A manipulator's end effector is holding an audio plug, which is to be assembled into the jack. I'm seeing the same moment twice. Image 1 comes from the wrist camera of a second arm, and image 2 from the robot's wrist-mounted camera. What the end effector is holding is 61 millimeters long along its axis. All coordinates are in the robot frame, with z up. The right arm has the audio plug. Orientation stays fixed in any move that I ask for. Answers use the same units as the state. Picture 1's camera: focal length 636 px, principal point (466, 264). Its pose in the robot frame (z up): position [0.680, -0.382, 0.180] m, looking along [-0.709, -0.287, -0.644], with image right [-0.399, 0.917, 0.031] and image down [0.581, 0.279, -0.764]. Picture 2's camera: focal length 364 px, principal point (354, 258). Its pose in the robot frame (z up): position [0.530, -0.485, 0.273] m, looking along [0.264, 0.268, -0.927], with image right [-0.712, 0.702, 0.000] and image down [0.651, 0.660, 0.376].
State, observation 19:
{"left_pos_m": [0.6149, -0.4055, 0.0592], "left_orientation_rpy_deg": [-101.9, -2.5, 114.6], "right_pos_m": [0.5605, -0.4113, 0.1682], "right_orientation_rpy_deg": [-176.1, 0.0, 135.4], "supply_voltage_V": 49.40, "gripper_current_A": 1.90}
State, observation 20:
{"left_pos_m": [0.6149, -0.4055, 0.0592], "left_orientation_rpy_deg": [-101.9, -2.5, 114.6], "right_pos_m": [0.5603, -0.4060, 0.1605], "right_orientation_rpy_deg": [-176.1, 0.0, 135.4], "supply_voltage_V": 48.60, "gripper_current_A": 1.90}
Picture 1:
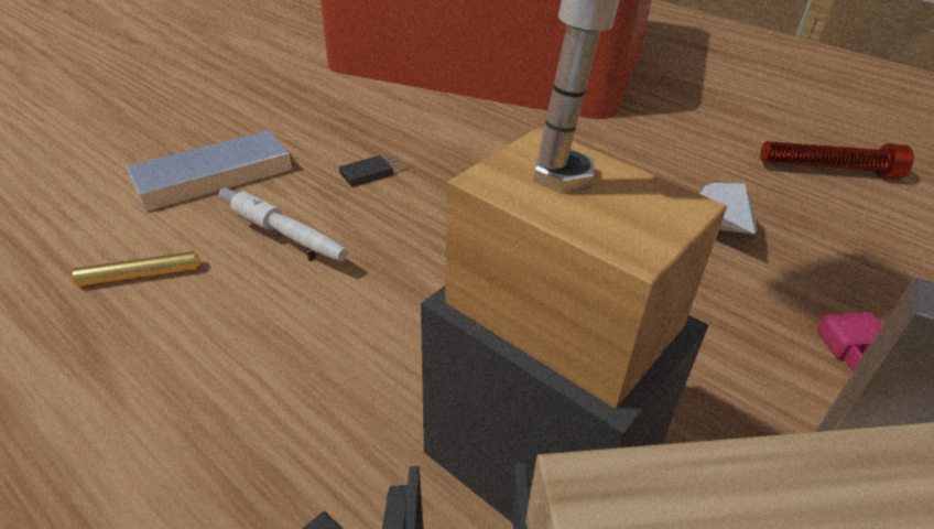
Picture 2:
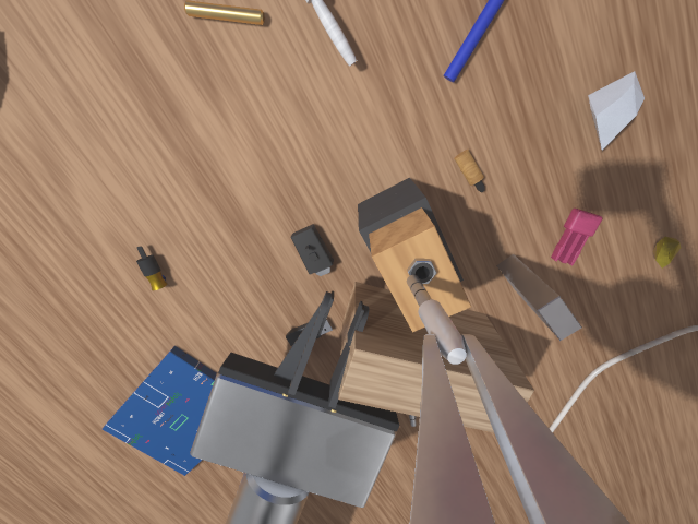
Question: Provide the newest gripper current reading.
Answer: 1.90 A
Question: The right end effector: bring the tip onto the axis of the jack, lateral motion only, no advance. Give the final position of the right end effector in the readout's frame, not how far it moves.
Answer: [0.5546, -0.4043, 0.1605]
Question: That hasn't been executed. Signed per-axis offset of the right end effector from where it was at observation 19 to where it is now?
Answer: [-0.0002, 0.0053, -0.0077]
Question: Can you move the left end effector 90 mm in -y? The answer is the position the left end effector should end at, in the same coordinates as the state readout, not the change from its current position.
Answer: [0.6149, -0.4955, 0.0592]
